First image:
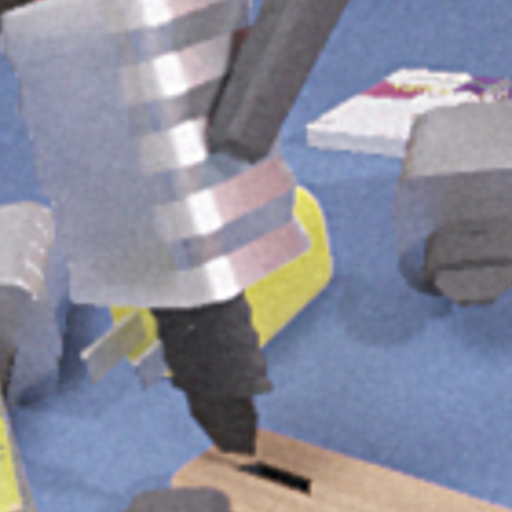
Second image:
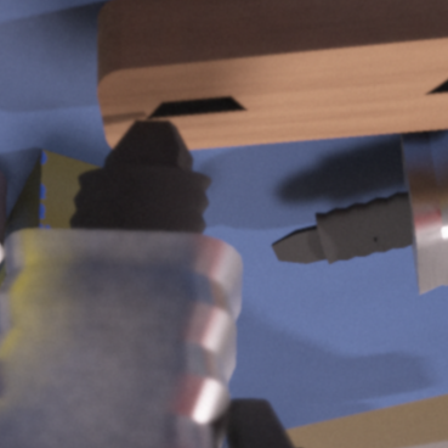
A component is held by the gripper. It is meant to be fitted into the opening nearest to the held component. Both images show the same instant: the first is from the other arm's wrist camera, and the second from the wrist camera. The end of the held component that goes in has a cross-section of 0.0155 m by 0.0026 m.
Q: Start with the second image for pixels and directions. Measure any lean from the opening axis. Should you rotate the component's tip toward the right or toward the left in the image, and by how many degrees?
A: Toward the left, 8°
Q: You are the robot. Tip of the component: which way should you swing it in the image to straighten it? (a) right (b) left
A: b
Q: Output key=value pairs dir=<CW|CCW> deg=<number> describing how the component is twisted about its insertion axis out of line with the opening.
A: dir=CCW deg=3
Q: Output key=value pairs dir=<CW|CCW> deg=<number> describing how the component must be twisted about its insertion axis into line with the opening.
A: dir=CW deg=3
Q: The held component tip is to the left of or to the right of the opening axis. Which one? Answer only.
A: Left
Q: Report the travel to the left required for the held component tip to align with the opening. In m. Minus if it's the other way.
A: -0.0076
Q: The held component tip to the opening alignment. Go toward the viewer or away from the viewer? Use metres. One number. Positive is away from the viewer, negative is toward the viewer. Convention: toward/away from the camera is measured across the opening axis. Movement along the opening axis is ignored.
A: -0.0003
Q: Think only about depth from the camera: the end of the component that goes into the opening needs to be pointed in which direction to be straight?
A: Toward the camera
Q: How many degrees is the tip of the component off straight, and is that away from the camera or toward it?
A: 3°, away from the camera
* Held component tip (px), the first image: [239, 452]
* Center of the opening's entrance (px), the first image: [277, 475]
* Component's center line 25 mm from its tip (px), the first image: [198, 308]
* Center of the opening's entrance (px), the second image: [196, 107]
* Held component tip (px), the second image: [152, 123]
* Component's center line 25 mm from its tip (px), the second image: [132, 248]
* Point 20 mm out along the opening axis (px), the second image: [201, 209]
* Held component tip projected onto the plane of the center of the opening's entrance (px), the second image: [152, 111]
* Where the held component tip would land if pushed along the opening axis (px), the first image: [242, 464]
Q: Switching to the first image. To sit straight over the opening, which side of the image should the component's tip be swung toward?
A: Left
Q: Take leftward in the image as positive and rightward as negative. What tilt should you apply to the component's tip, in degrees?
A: 3°
